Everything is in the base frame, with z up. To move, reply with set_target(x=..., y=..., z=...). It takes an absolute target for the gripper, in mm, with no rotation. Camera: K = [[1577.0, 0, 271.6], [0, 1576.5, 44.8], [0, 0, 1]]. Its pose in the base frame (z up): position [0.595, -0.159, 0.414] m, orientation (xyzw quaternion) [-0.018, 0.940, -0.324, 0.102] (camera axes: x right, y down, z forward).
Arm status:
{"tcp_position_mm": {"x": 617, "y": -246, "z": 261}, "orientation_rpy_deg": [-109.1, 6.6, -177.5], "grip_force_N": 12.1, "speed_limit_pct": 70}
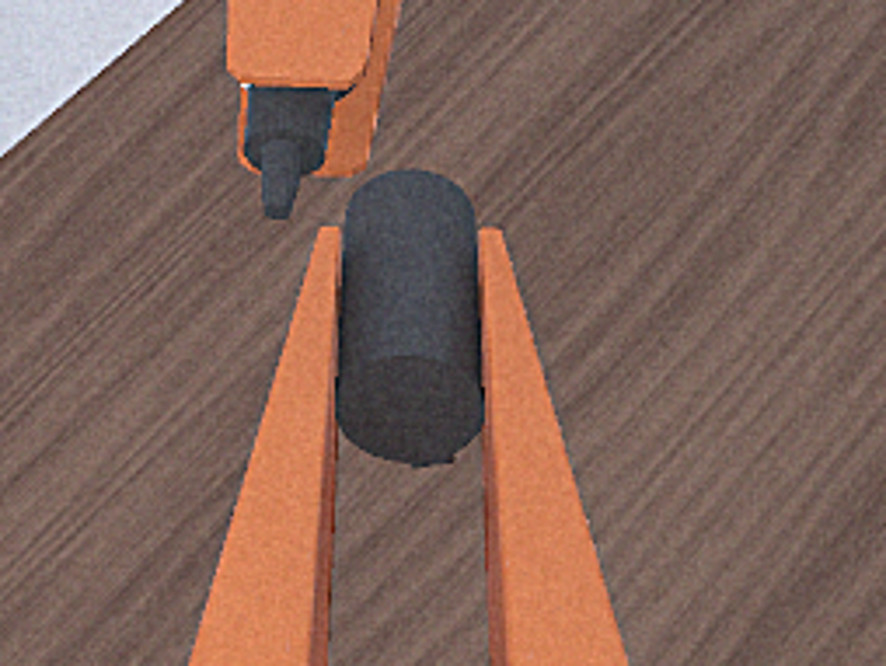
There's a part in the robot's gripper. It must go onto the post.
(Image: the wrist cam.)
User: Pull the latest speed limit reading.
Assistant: 70%
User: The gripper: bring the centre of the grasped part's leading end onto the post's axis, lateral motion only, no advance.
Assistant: set_target(x=634, y=-246, z=257)
